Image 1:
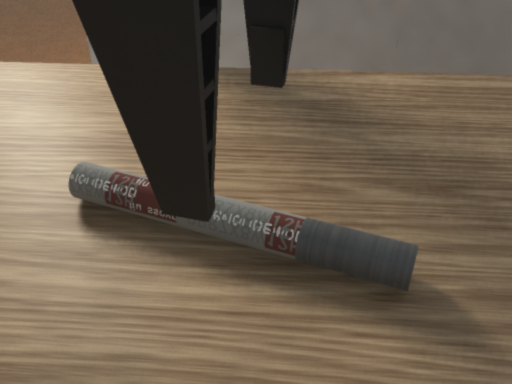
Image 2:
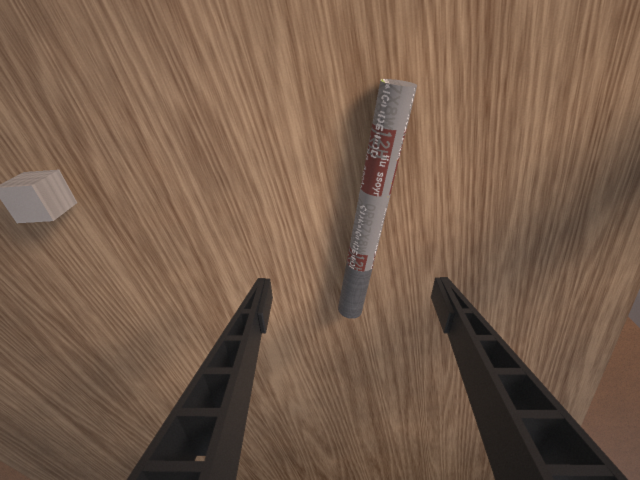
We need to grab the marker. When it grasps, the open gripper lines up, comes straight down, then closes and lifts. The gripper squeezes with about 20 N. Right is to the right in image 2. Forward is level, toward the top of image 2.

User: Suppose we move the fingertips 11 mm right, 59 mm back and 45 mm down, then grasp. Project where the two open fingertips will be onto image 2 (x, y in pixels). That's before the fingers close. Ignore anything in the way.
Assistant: (305, 307) and (414, 307)

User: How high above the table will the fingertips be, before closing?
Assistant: 8 mm

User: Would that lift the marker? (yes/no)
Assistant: yes
